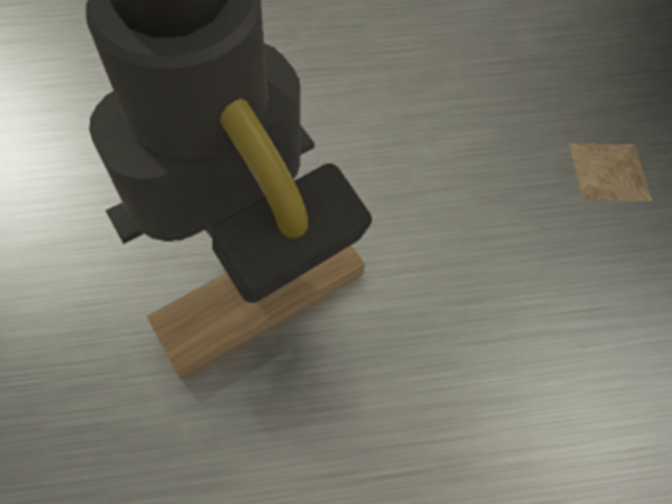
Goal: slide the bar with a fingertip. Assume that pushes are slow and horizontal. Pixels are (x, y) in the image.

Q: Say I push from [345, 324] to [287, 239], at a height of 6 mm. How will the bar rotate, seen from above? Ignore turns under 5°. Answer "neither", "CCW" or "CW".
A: CCW
